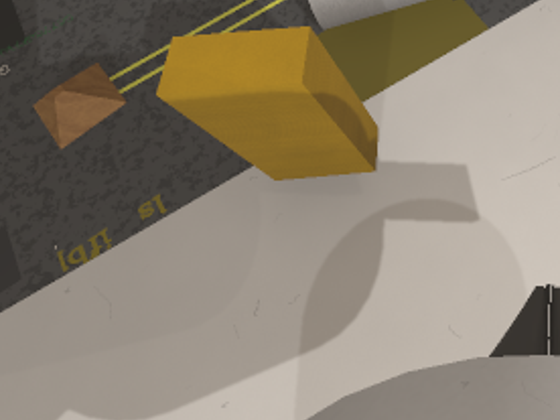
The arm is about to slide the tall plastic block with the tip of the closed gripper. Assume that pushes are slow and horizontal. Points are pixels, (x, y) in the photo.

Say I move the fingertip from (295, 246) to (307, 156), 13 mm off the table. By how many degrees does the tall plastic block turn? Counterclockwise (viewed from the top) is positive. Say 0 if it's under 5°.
-19
